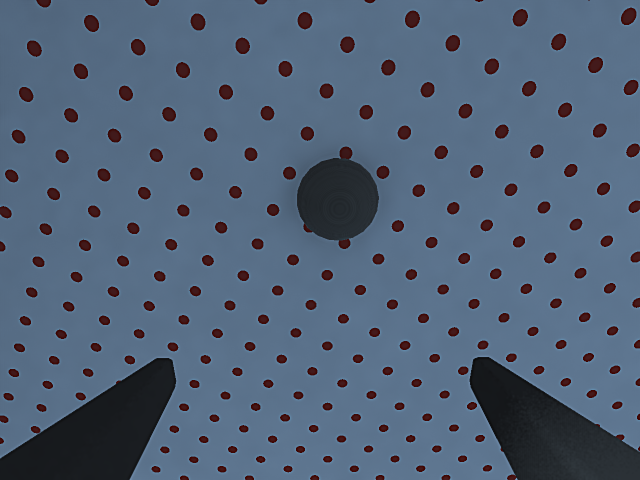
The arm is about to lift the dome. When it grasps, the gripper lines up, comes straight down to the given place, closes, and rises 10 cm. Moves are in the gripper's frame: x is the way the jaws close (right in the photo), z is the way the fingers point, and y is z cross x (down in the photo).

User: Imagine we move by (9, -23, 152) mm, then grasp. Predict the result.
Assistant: It's held firmly, and lifts cleanly.

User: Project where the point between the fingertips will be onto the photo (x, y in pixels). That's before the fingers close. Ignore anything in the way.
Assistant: (333, 201)

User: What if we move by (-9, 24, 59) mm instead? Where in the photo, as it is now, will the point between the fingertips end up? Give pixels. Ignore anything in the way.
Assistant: (305, 328)

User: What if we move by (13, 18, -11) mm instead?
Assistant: (367, 444)

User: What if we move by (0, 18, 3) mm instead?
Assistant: (322, 406)

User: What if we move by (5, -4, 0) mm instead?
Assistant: (339, 360)
